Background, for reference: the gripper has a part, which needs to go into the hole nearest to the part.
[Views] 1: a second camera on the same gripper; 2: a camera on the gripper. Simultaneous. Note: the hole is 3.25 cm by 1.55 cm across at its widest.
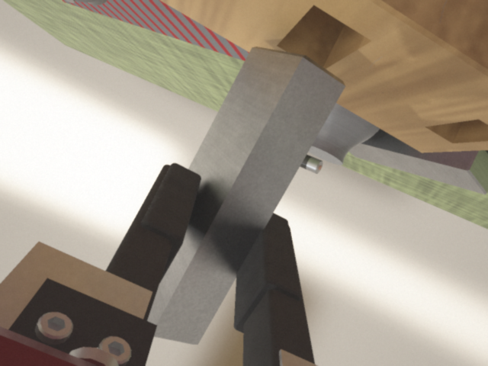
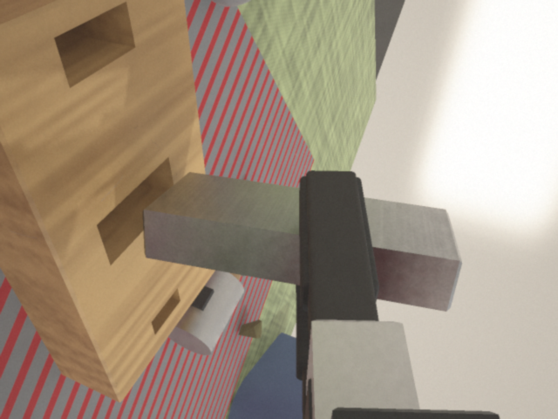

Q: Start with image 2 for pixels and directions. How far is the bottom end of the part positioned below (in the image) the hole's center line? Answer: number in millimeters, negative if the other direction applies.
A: -1.8
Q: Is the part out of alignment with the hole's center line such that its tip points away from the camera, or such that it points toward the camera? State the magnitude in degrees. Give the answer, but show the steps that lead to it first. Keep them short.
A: If it were straight, the part would be seen about 60° from end-on
It's seen about 68° from end-on
Its rear end leans 68 - 60 = 8° away from the camera, so its tip points toward the camera
Final answer: toward, 8°
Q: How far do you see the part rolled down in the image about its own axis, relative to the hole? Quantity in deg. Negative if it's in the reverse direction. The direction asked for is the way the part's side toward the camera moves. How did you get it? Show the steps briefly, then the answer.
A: Across its tip, its midline runs from (166, 191) to (167, 230)
Matched to the hole, that would run from (163, 194) to (169, 226)
So it's rolled about 18° up in the image
Final answer: -18
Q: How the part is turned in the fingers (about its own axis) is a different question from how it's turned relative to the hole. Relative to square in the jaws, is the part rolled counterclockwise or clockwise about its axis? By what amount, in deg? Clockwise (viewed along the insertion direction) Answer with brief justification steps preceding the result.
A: Across its tip, its midline runs from (166, 191) to (167, 230)
Square in the fingers, that would run from (163, 194) to (169, 226)
So it's rolled about 18° clockwise
Final answer: clockwise, 18°
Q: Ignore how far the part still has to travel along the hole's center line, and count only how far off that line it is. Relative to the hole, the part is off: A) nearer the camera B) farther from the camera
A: B
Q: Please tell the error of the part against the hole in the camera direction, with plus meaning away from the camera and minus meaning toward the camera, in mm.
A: +4.4 mm
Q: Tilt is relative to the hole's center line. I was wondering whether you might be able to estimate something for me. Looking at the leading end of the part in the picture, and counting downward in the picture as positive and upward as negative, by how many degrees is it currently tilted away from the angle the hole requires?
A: +9°
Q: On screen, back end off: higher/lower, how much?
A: Higher, 9°
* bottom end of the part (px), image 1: (296, 62)
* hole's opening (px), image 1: (317, 43)
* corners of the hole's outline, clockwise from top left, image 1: (313, 4), (371, 41), (320, 71), (276, 45)
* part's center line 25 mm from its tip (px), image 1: (251, 144)
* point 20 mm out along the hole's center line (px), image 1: (283, 111)
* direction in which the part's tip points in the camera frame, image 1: [0.48, -0.87, -0.15]
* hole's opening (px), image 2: (140, 208)
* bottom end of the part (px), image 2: (166, 211)
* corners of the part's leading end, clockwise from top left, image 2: (142, 210), (185, 175), (186, 211), (144, 253)
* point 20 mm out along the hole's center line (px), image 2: (200, 228)
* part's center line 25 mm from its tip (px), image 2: (248, 224)
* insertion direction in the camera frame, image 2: [-0.91, -0.28, 0.30]
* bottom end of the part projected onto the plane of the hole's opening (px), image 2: (150, 205)
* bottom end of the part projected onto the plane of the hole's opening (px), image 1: (305, 43)
